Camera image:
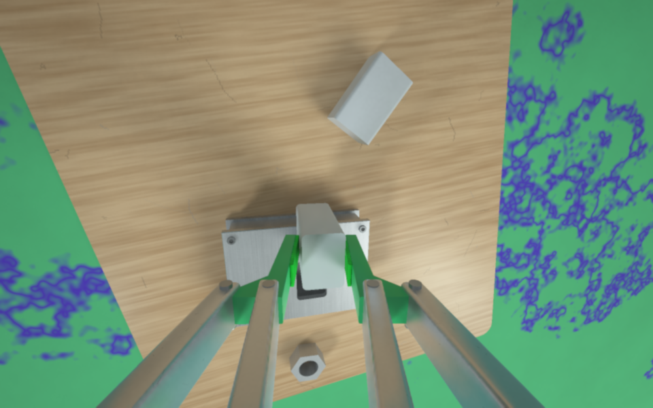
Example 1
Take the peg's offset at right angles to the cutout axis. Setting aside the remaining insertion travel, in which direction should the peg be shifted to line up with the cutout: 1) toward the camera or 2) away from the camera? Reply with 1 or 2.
2
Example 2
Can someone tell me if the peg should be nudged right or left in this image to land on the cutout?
It should be nudged left.
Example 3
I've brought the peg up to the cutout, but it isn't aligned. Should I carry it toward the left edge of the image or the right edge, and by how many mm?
The left edge, 13.6 mm
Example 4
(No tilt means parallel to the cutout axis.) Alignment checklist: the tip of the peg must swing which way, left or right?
left
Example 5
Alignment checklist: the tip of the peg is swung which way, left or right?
right
